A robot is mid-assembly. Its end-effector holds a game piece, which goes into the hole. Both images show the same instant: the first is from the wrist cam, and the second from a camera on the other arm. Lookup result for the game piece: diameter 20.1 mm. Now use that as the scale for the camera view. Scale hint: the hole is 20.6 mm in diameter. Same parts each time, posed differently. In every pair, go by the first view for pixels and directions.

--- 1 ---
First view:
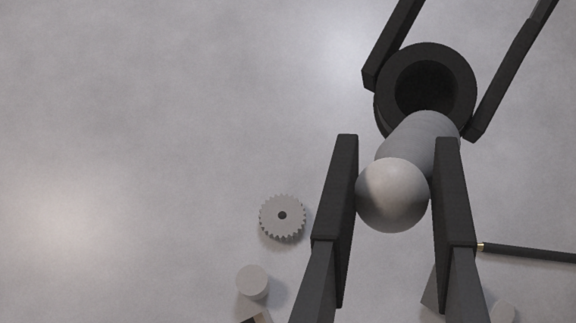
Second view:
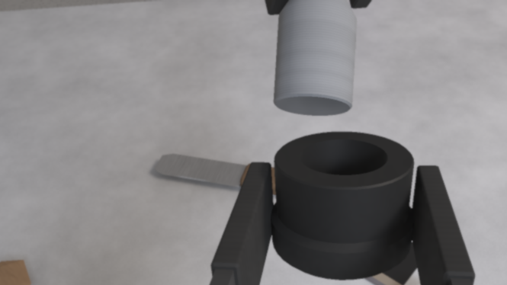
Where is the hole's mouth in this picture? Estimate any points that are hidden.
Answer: (426, 91)
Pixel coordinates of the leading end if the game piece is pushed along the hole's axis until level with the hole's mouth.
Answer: (426, 145)

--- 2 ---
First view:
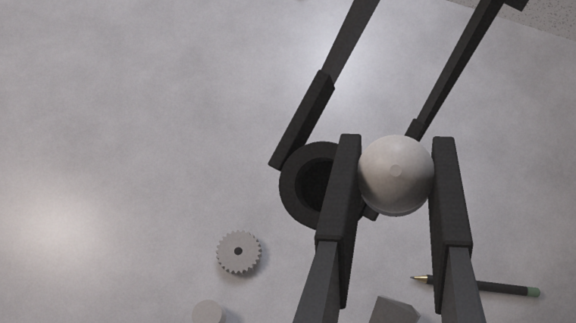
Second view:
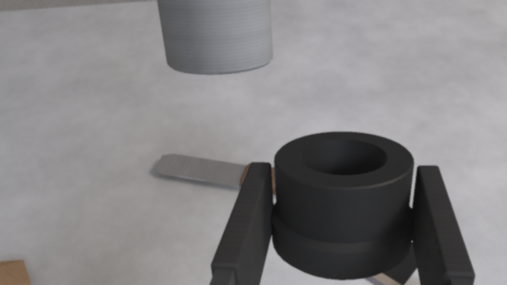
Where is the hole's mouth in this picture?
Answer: (322, 185)
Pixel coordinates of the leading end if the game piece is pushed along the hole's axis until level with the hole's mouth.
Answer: (394, 188)

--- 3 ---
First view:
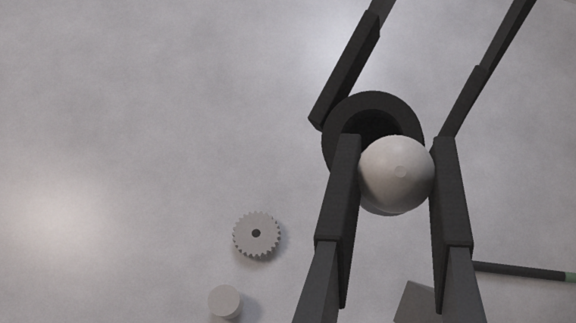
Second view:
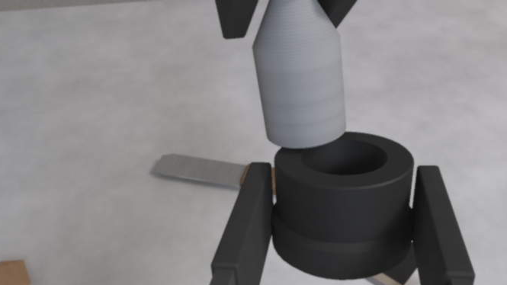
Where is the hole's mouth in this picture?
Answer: (371, 141)
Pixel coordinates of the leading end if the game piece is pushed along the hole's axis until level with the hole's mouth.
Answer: (382, 183)

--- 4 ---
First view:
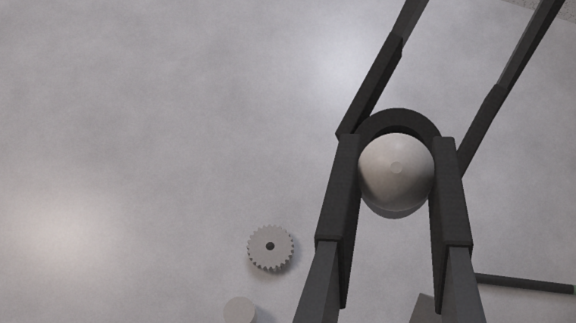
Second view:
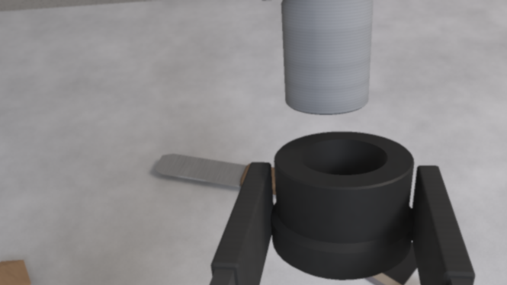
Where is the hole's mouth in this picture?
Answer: (396, 155)
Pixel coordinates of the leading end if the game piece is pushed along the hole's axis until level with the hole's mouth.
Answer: (393, 189)

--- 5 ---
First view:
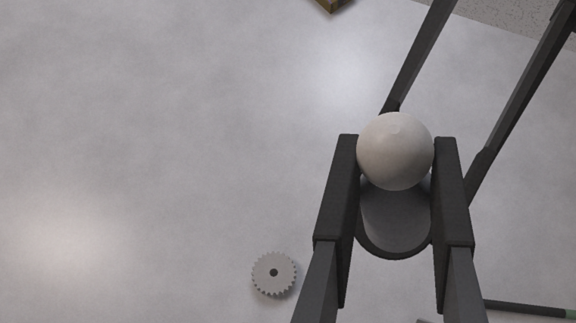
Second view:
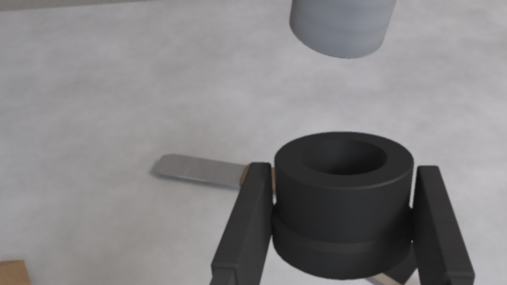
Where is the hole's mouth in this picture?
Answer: (394, 213)
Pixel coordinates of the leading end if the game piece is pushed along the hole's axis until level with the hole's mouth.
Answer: (396, 223)
